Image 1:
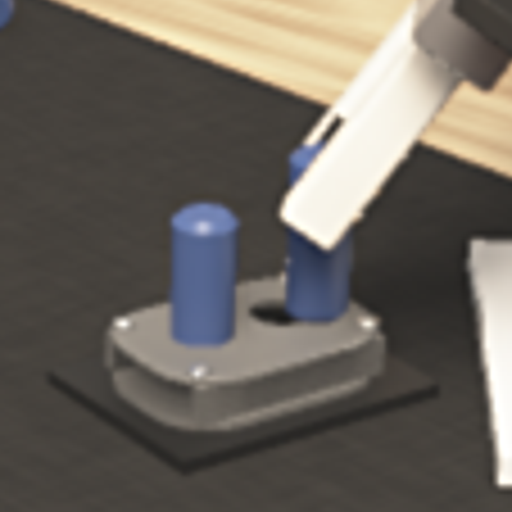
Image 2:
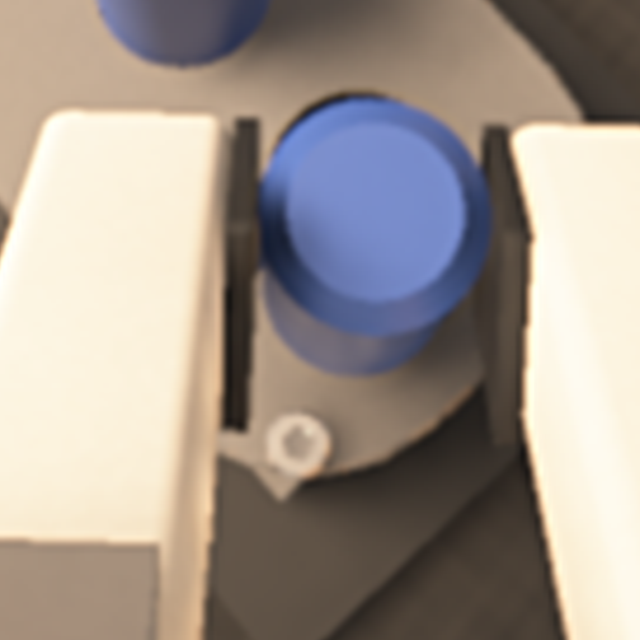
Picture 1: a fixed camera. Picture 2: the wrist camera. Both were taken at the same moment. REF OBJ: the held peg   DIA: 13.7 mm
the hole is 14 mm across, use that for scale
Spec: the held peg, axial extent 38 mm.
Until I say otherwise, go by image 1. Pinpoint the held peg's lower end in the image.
[316, 314]
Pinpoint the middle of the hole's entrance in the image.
[280, 312]
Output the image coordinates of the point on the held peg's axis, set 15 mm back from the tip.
[318, 250]
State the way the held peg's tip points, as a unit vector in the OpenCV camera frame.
[-0.06, 0.92, 0.39]
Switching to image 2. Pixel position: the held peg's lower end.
[352, 283]
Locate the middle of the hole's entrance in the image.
[359, 181]
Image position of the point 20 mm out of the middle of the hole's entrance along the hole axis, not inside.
[369, 133]
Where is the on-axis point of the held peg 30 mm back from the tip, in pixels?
[369, 228]
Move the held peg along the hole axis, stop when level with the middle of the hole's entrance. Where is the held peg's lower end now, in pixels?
[352, 284]
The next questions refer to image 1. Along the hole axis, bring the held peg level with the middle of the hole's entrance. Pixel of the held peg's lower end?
[316, 315]
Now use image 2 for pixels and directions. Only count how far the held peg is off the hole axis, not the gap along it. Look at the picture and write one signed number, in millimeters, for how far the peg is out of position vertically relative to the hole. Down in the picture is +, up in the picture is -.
+8 mm
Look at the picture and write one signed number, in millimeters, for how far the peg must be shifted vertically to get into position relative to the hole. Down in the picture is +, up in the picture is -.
-8 mm
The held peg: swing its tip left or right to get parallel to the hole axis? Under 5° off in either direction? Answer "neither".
neither
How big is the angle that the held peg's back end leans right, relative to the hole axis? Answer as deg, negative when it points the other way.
0
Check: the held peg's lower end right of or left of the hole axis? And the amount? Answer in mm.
left, 1 mm
